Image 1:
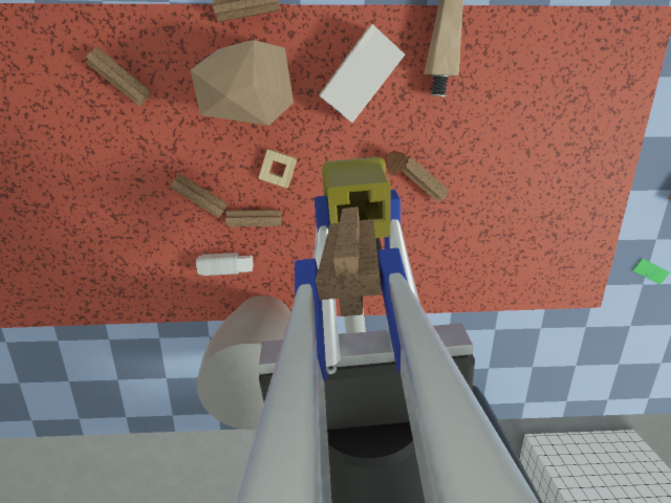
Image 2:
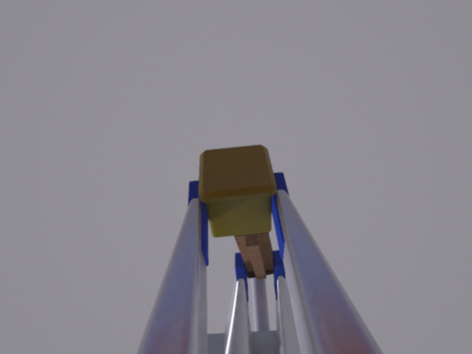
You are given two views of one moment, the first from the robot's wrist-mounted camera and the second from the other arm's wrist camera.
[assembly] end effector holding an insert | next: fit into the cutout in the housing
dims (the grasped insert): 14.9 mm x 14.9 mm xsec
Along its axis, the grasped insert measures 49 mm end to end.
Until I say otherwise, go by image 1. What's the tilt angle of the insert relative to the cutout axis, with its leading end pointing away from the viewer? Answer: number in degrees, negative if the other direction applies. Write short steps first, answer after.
Leading end at (352,228)
30 mm back along its center line: (350,258)
If it were straight, that would be at (362,280)
The difference has a component of 21.3 px toward the viewer
At about 2.94 px/mm, that's 21.3 / 2.94 = 7.2 mm
Its rear end leans asin(7.2 / 30) = 14° that way, so its leading end points away from the viewer
Final answer: 14
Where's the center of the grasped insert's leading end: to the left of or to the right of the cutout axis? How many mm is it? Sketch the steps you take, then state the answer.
Leading end at (352,228), cutout at (360,213)
Gap along the axis ≈ 13.5 mm
Pushed straight in, it lands at (349,211)
Its miss has a component of 10.5 px to the left
Scale that way ≈ 2.71 px/mm
Offset = 10.5 / 2.71 = 3.9 mm
Final answer: Left, 3.9 mm
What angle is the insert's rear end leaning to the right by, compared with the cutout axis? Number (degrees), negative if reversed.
-4
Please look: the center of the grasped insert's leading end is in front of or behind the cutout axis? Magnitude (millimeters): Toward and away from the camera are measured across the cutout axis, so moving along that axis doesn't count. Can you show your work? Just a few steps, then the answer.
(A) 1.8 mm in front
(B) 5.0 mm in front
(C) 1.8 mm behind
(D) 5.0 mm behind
Leading end at (352,228), cutout at (360,213)
Gap along the axis ≈ 13.5 mm
Pushed straight in, it lands at (349,211)
Its miss has a component of 4.3 px toward the viewer
Scale that way ≈ 2.41 px/mm
Offset = 4.3 / 2.41 = 1.8 mm
Final answer: A
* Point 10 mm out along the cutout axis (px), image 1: (363,226)
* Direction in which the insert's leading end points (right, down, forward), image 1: [0.06, -0.33, 0.94]
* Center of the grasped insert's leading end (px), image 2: (250,229)
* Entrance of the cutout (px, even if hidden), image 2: (239,212)
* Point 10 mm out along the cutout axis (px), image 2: (241,227)
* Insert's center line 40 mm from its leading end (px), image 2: (259,260)
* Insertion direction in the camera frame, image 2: [-0.07, -0.74, -0.67]
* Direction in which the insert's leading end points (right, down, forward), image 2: [-0.15, -0.56, -0.82]
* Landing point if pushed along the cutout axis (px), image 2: (249,208)
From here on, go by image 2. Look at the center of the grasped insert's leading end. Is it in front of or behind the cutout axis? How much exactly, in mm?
Behind, 1.3 mm
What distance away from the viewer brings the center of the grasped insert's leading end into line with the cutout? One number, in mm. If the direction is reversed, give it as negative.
-1.3
